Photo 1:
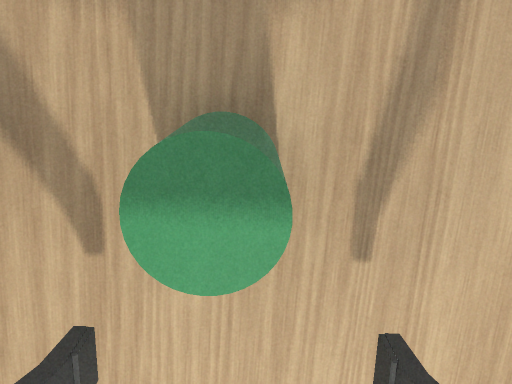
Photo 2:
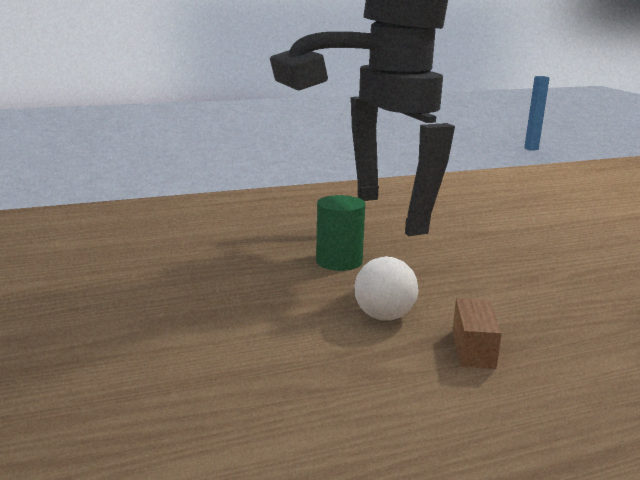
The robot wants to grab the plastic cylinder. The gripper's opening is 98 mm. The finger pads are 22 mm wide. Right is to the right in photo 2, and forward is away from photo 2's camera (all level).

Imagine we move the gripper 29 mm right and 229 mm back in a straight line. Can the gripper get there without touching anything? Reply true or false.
false
